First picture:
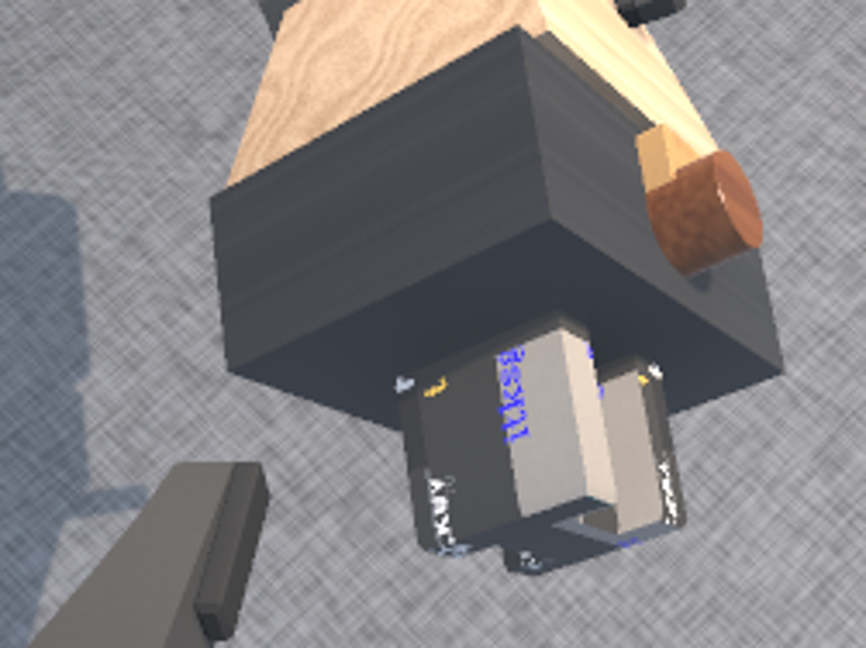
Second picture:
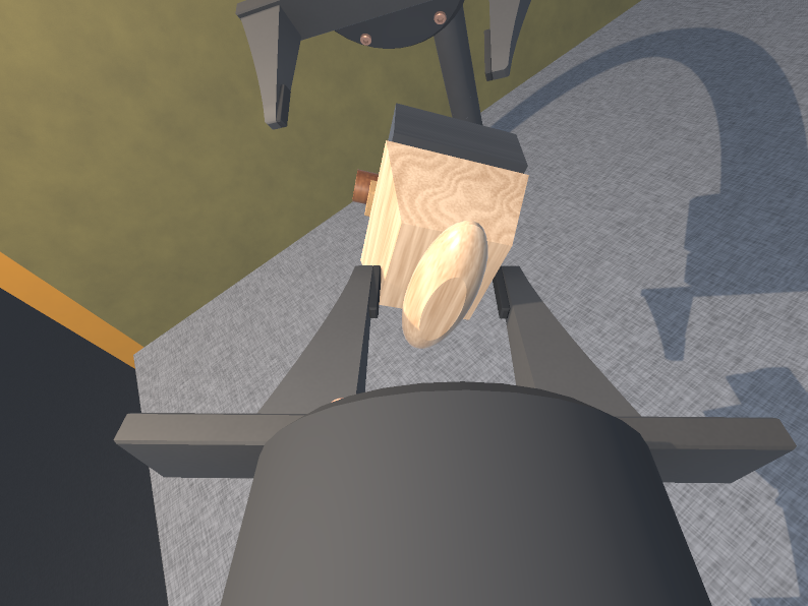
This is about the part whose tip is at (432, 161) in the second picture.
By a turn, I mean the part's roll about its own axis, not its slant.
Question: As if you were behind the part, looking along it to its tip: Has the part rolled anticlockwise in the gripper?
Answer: No

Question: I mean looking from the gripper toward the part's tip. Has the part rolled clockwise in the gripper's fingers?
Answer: Yes
